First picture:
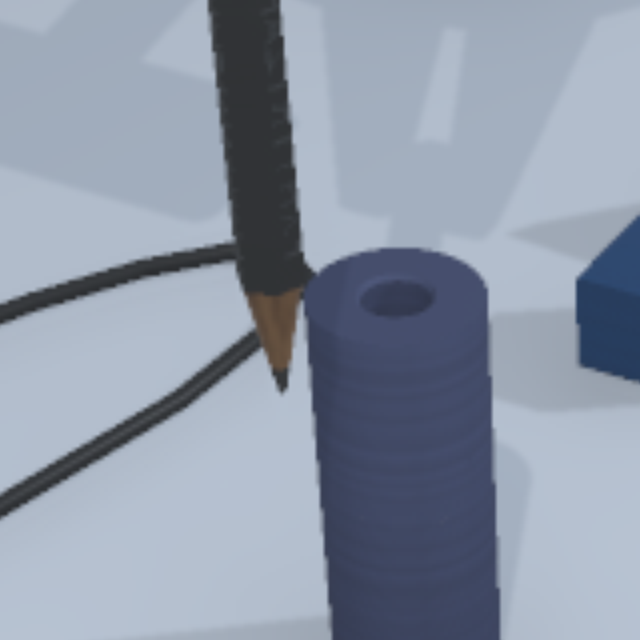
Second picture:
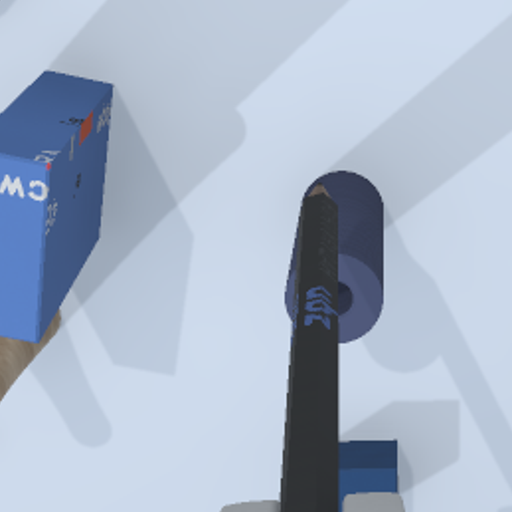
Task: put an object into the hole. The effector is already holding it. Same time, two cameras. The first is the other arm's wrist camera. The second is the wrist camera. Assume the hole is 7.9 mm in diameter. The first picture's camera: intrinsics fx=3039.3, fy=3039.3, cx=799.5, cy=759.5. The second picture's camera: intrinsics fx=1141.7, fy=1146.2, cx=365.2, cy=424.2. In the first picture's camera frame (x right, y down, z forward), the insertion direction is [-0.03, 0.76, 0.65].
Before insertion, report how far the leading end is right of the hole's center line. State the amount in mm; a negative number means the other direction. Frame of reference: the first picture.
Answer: -12.8
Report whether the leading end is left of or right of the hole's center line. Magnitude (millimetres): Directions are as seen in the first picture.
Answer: left, 12.8 mm
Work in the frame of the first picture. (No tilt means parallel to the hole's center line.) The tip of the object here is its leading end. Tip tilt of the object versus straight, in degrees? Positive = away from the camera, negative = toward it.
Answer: -3°
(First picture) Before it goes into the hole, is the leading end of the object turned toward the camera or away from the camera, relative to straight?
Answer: toward
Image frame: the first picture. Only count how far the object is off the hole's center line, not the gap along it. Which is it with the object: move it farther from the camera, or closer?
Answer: Move it farther from the camera, 22.2 mm.
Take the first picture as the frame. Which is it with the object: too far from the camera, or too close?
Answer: Too close to the camera, 22.2 mm.
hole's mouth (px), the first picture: (395, 295)
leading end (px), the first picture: (282, 391)
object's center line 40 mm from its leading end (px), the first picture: (246, 32)
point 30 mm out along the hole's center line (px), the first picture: (381, 49)
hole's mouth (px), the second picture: (333, 299)
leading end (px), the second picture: (319, 184)
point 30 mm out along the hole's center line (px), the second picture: (327, 368)
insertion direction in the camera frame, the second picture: [0.02, -0.51, 0.86]
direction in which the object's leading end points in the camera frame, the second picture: [-0.02, -0.55, 0.84]
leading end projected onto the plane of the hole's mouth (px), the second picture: (320, 179)
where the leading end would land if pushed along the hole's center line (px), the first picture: (284, 413)
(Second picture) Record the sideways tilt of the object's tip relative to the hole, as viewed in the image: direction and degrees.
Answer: Left, 2°
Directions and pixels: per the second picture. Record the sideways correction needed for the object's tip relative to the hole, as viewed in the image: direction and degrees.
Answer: Right, 2°
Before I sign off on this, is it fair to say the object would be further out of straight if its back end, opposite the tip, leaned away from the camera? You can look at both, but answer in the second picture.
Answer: Yes
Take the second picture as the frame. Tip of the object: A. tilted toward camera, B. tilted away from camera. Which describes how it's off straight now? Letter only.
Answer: A
